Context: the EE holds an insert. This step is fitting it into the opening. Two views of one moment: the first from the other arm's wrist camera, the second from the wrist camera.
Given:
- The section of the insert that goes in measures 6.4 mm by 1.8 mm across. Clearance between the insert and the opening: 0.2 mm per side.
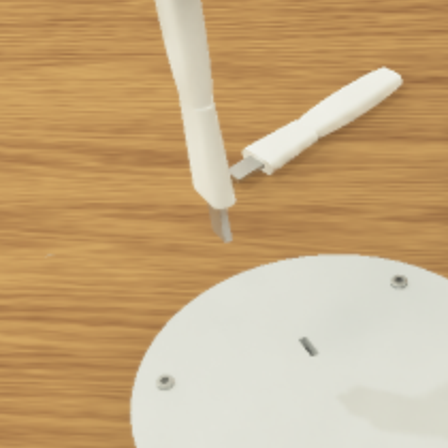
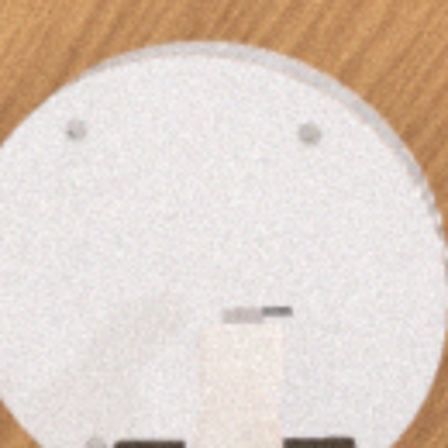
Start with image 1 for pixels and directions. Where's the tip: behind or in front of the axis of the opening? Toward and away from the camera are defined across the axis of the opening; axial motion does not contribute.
in front

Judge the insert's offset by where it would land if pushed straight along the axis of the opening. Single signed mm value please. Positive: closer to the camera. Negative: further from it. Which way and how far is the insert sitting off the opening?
6

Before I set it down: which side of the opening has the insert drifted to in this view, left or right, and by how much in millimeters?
Left, 17 millimeters

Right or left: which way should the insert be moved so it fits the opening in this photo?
right

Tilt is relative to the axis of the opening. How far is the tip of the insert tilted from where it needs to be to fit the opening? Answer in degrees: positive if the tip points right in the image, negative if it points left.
+3°

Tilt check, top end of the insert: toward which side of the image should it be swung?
Right

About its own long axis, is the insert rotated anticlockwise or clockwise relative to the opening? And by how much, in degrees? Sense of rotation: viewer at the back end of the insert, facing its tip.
0°

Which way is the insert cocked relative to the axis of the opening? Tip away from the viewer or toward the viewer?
toward
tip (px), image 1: (222, 235)
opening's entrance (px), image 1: (308, 346)
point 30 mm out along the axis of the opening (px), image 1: (302, 253)
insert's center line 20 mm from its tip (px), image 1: (206, 150)
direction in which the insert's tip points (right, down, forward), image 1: [0.14, 0.75, 0.65]
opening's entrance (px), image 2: (274, 311)
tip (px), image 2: (242, 312)
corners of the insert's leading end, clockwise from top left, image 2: (221, 307), (262, 306), (262, 317), (222, 317)
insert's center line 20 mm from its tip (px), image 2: (240, 366)
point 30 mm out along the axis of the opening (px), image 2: (251, 380)
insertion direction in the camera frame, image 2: [0.16, -0.29, 0.94]
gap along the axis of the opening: 43 mm
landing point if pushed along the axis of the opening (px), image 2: (277, 222)
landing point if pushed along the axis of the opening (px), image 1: (241, 372)
